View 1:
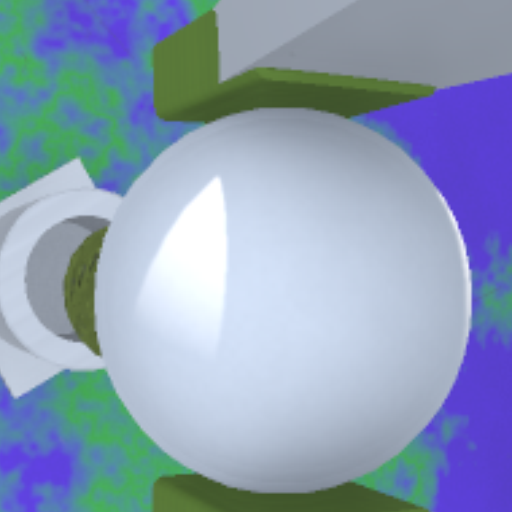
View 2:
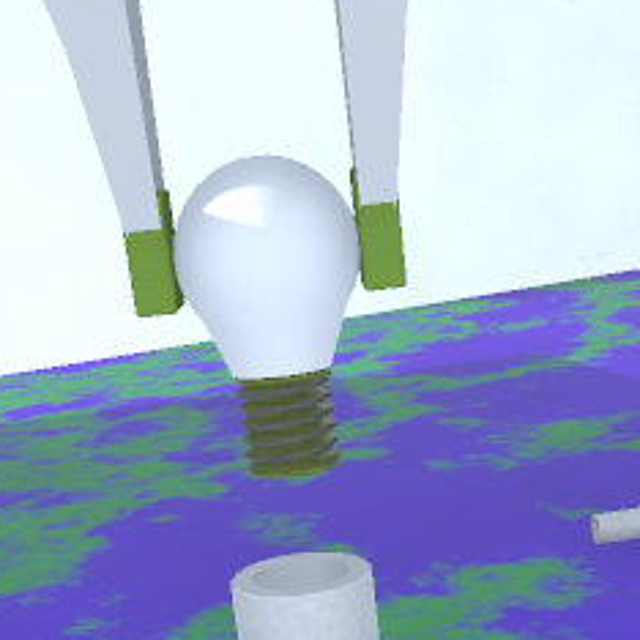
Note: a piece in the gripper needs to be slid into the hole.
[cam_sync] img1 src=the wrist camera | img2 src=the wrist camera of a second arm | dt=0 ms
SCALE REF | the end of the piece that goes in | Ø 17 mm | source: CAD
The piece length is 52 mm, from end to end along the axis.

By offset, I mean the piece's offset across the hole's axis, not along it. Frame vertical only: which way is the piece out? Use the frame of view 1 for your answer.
Toward the bottom

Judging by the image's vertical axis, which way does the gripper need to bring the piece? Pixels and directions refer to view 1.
Up

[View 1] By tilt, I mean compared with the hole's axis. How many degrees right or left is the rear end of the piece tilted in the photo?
3° right.
